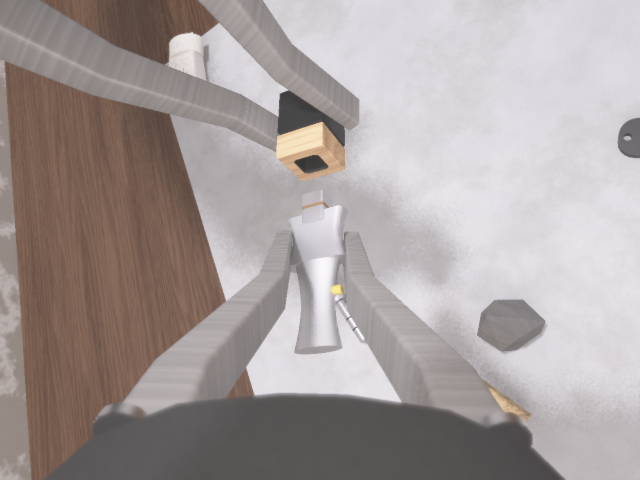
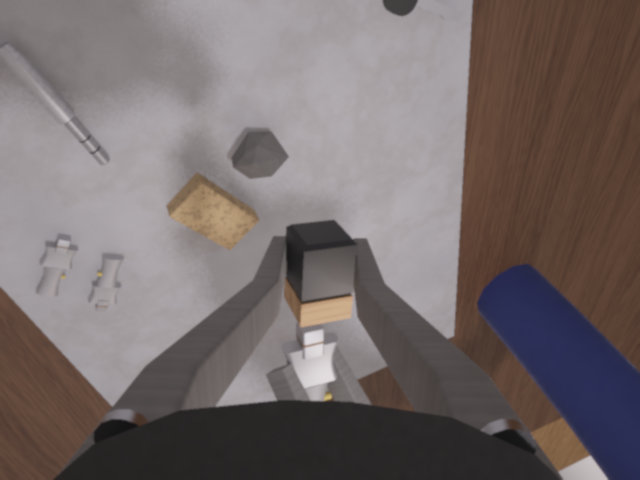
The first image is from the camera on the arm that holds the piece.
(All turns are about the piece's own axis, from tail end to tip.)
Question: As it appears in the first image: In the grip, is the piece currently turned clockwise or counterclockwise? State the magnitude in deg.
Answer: 28° counterclockwise
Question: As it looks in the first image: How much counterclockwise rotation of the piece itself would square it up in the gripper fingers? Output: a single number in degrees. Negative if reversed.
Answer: -28
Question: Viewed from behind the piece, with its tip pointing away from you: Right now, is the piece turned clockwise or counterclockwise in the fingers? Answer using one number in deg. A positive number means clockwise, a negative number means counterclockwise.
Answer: -28
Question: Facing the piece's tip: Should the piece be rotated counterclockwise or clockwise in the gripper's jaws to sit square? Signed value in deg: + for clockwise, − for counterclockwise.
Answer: -28
